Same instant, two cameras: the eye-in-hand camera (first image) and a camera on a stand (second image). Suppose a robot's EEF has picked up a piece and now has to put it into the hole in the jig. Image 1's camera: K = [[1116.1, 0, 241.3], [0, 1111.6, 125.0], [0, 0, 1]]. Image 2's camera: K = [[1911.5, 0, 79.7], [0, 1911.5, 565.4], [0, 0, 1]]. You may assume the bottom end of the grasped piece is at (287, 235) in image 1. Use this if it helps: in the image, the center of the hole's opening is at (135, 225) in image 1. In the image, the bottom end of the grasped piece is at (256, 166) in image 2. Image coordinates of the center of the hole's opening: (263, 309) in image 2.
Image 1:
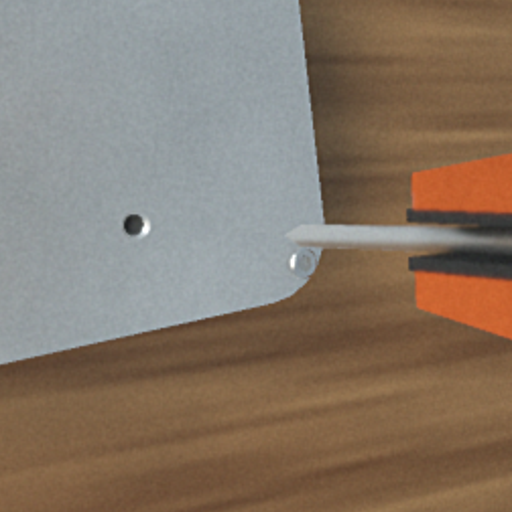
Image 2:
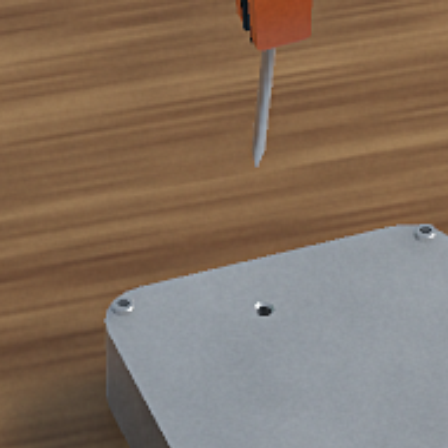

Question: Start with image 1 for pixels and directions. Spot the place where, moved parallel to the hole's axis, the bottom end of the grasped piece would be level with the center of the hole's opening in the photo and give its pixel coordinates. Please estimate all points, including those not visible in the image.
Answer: (156, 222)

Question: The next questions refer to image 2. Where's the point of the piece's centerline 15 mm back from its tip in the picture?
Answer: (263, 103)

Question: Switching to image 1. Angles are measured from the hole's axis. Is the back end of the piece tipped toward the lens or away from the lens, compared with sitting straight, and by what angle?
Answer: Toward the lens, 2°

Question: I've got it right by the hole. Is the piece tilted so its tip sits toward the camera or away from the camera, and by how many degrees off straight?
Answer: Tip away from the camera, 2°

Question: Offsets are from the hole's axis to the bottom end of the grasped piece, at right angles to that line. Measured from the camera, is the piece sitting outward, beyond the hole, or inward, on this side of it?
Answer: Outward

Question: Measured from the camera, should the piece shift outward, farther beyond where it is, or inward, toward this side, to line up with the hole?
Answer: Inward

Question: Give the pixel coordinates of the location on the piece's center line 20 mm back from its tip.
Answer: (380, 237)

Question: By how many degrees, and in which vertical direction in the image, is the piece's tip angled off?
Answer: 2° down

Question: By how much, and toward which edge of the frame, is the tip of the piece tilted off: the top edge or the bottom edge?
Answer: 2° toward the bottom edge

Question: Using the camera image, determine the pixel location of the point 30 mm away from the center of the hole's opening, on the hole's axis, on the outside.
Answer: (232, 235)

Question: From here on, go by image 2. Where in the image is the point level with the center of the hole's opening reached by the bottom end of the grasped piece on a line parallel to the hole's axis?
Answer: (248, 312)

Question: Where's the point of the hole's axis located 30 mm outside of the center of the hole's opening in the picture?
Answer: (270, 194)
